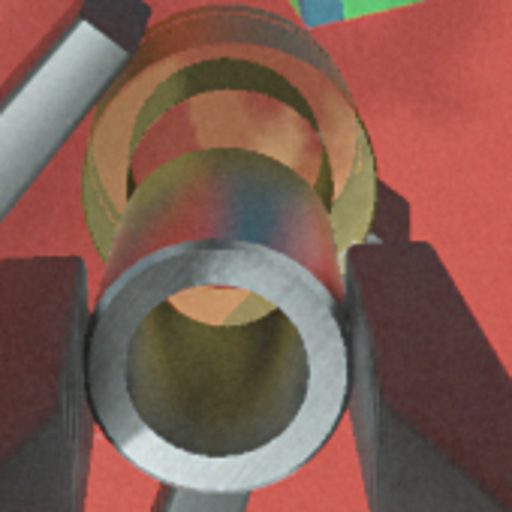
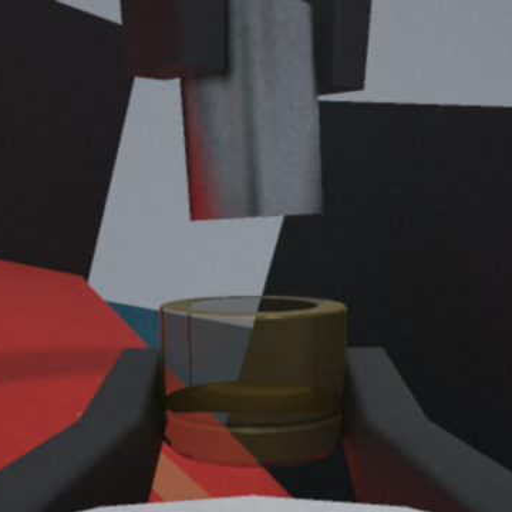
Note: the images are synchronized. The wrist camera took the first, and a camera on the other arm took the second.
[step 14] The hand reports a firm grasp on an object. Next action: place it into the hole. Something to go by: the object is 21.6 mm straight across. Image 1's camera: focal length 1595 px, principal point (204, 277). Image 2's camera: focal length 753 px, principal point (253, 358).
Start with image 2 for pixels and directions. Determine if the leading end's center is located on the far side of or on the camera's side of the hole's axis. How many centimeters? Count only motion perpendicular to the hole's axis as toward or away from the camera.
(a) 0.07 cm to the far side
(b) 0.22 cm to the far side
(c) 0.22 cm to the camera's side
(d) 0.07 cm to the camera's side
c
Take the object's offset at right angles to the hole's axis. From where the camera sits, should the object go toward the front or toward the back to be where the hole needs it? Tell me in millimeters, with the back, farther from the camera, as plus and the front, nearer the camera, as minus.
+2.2 mm
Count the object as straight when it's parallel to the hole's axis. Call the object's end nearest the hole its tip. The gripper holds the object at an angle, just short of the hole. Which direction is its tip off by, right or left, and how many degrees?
Right, 3 degrees
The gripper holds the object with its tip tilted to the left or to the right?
The tip is tilted to the right.
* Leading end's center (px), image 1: (225, 255)
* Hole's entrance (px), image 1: (230, 191)
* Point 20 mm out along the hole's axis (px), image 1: (236, 254)
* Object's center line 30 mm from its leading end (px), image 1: (217, 367)
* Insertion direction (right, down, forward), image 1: [-0.02, -0.34, 0.94]
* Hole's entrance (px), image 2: (253, 304)
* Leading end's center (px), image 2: (256, 217)
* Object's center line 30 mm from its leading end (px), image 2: (244, 20)
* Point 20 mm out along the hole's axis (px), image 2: (253, 183)
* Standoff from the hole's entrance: 1.45 cm
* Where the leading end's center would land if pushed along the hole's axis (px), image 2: (256, 306)
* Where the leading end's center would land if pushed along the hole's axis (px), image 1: (221, 210)
